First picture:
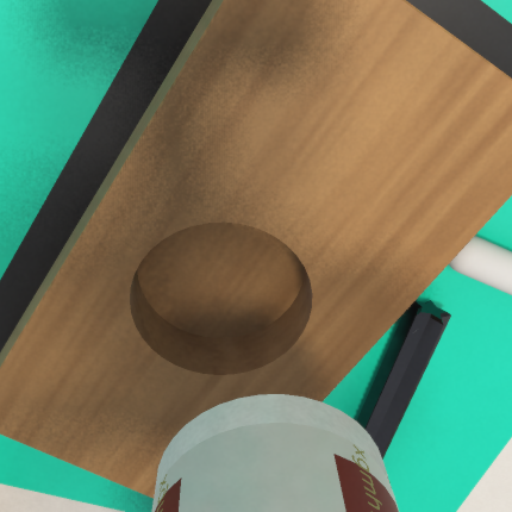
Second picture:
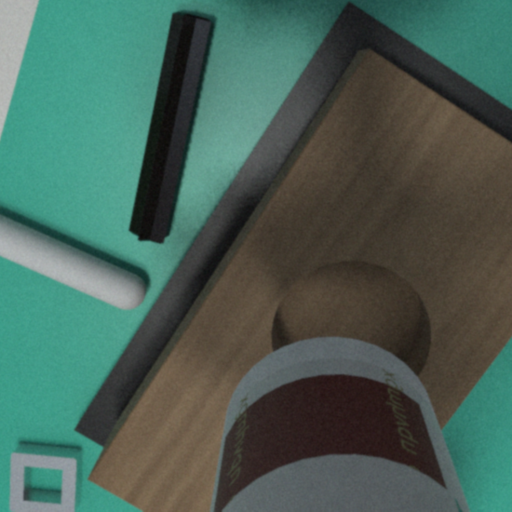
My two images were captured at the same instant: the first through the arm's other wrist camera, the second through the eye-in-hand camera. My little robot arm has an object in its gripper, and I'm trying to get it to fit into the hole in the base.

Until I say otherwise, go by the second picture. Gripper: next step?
Tilt the object's tail end 4 degrees toward the camera, pivoting on its leading end. Move the object 6.3 mm right and 5.1 mm away from the camera. Then slide it straight in.
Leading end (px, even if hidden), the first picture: (269, 477)
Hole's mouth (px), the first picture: (221, 303)
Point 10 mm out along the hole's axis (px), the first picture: (221, 334)
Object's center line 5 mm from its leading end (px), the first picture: (272, 504)
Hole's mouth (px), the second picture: (351, 337)
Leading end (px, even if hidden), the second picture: (328, 423)
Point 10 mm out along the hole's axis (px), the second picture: (355, 359)
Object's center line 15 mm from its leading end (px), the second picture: (335, 496)
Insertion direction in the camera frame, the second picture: [0.01, -0.16, 0.99]
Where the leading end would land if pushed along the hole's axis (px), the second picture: (320, 319)
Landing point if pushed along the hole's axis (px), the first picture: (256, 320)
